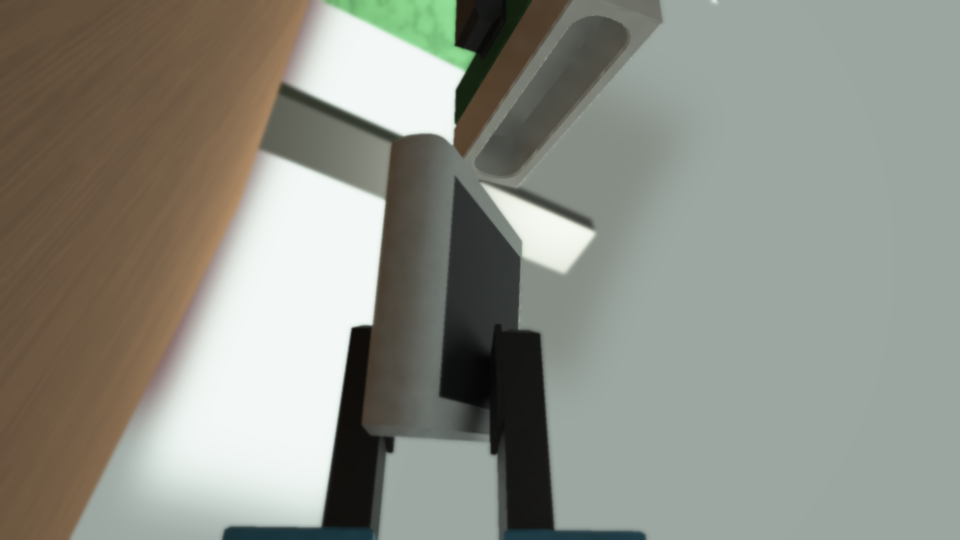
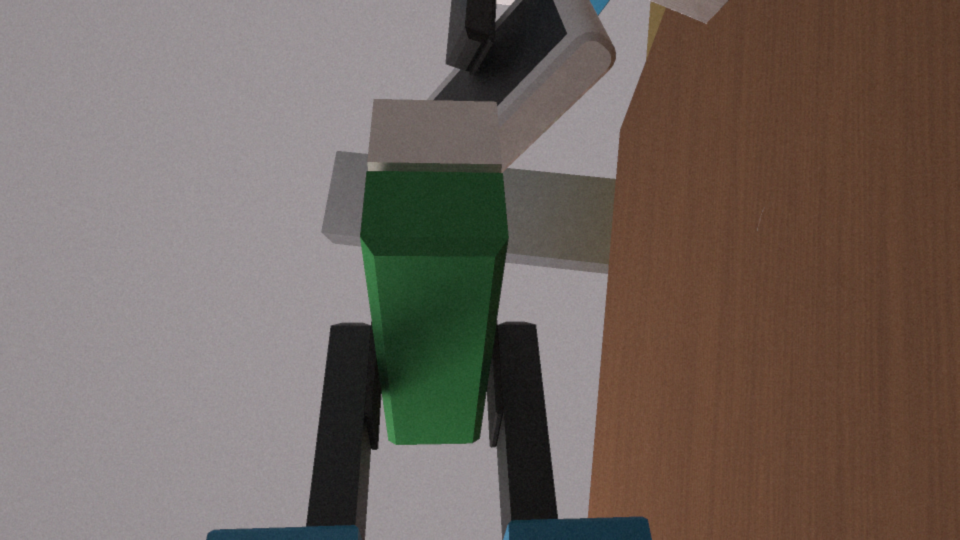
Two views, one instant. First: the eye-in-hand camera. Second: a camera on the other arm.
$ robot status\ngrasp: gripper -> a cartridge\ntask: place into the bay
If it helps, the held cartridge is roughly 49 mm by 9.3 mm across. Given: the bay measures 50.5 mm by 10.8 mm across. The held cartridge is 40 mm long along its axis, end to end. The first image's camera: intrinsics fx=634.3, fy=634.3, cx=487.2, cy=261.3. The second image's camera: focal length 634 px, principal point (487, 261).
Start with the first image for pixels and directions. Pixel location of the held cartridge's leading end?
(468, 197)

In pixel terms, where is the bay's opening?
(540, 111)

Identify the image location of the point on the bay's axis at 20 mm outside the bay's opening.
(543, 199)

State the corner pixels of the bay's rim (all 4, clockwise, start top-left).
(582, 11), (638, 31), (511, 180), (468, 170)

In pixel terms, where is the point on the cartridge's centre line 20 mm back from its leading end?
(461, 312)

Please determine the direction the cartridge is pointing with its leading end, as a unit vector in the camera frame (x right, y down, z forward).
[0.05, -0.96, 0.28]

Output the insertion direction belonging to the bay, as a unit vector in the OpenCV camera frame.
[0.01, -0.90, 0.43]

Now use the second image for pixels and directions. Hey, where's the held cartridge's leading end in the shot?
(513, 136)

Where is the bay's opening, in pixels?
(435, 234)

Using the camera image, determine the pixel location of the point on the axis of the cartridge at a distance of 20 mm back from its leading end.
(503, 87)

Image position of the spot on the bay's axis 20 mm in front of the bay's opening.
(435, 154)

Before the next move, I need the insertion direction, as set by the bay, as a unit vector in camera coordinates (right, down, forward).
[0.05, 0.79, -0.62]

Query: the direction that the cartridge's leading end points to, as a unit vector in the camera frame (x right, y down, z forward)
[0.08, 0.67, -0.73]

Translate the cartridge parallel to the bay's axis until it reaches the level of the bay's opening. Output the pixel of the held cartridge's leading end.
(524, 230)

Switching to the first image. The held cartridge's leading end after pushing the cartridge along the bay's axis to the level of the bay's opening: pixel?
(471, 86)

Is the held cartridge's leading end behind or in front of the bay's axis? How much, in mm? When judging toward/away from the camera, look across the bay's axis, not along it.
7.5 mm in front

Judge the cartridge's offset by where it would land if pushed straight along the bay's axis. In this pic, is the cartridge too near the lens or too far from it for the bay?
Too near

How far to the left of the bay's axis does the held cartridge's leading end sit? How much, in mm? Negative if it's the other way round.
13.2

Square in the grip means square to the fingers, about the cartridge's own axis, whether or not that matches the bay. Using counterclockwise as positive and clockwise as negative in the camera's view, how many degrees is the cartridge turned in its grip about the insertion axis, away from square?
+20°

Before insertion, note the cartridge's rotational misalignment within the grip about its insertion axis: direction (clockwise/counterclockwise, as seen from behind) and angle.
Counterclockwise, 20°

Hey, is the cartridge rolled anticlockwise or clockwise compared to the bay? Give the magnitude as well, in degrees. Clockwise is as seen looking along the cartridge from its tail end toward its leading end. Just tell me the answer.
39° anticlockwise

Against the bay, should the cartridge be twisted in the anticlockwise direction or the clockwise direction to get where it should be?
clockwise

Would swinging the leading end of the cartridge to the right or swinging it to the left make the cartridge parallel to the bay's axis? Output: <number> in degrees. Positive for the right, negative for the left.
-3

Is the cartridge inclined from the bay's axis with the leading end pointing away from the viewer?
no

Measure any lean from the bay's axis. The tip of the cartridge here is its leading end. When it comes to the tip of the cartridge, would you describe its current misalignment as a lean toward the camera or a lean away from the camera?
Toward

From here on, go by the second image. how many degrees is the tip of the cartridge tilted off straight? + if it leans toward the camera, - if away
+9°

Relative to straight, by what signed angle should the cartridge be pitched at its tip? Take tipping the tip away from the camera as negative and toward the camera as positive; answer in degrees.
-9°
